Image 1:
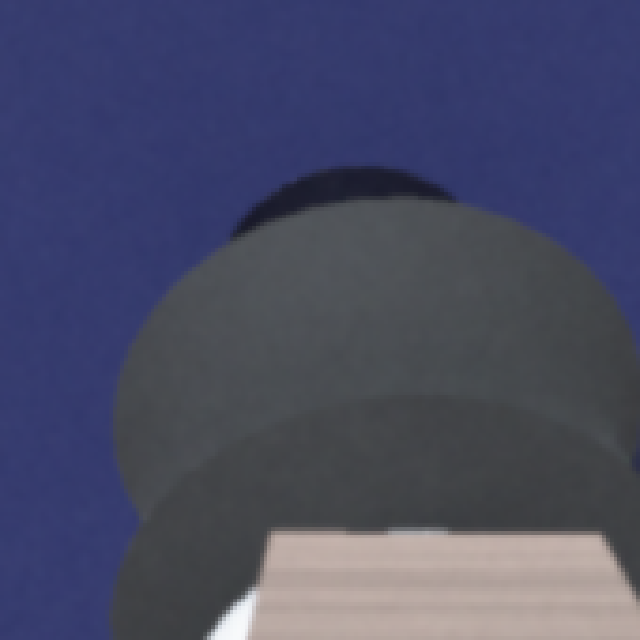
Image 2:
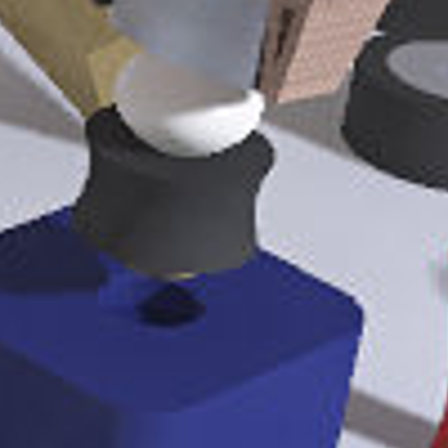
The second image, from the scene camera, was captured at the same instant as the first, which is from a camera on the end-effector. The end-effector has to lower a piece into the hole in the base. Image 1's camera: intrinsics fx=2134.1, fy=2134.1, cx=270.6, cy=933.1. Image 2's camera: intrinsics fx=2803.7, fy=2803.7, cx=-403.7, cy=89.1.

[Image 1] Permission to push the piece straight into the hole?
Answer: Yes. It's lined up and straight, so slide it straight in.

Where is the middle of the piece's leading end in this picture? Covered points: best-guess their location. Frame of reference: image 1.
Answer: (371, 366)

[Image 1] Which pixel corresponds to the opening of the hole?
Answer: (353, 288)

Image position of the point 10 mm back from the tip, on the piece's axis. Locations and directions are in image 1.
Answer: (381, 466)

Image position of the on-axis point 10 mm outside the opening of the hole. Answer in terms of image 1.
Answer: (363, 381)

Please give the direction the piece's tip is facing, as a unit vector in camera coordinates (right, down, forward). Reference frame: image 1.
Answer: [-0.04, -0.80, 0.60]

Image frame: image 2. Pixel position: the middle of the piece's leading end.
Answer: (158, 259)

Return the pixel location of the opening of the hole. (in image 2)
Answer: (151, 300)

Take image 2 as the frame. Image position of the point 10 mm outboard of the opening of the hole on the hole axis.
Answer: (159, 253)

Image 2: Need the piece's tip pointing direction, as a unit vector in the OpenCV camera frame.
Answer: [-0.07, 0.90, 0.42]

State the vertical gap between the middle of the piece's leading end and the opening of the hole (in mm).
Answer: 9 mm

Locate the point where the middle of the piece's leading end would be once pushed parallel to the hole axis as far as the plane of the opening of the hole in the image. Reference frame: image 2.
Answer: (150, 302)

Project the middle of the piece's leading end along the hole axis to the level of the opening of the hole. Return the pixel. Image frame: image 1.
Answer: (362, 282)

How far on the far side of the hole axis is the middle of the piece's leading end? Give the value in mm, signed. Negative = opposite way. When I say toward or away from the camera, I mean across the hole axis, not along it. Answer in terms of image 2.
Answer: -1

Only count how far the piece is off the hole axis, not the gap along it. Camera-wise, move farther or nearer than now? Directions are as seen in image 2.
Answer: Farther
